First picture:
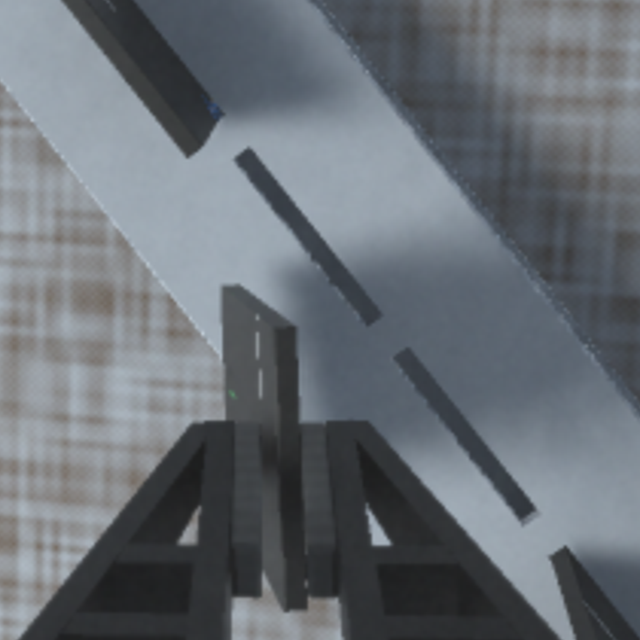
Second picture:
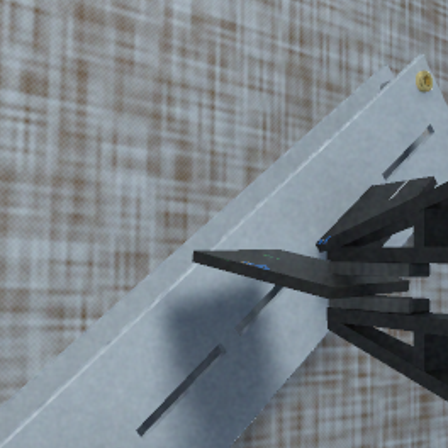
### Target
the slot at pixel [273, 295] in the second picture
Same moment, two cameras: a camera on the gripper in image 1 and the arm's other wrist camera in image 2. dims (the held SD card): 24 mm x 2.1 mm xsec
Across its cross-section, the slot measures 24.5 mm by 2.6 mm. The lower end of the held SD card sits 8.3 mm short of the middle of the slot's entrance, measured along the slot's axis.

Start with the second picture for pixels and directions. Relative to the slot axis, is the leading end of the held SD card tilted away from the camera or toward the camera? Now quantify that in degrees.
toward, 10 degrees

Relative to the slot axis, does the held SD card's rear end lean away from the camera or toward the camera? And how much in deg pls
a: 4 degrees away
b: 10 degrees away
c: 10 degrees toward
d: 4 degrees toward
b

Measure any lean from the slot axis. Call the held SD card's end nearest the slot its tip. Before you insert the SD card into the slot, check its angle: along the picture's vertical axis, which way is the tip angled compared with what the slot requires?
Up

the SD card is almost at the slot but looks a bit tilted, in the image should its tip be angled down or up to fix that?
its tip should be angled down.

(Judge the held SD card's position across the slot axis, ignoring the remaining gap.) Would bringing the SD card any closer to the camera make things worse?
Yes

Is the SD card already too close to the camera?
Yes

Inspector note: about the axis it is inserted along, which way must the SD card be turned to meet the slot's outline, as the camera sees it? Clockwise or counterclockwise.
counterclockwise

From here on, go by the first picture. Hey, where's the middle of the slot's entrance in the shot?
(307,237)

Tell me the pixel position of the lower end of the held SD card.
(233,394)

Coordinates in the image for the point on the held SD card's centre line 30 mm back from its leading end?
(286,463)

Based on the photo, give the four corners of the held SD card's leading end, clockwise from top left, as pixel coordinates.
(219,284), (238,283), (247,504), (228,505)

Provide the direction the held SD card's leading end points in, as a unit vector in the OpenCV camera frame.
[-0.07, 0.03, 1.00]

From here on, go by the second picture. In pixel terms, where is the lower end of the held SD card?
(237,255)

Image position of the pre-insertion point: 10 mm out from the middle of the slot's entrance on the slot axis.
(304,294)

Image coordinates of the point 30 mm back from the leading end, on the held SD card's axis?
(363,287)

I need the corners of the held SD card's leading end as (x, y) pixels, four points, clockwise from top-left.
(192,250), (278,249), (276,259), (191,261)

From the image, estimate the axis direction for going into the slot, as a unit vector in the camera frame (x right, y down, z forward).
[-0.70, 0.06, 0.72]

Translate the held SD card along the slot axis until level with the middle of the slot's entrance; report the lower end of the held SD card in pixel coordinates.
(212,257)

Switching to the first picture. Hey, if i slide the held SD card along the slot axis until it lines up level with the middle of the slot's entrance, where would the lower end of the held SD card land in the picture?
(239,367)
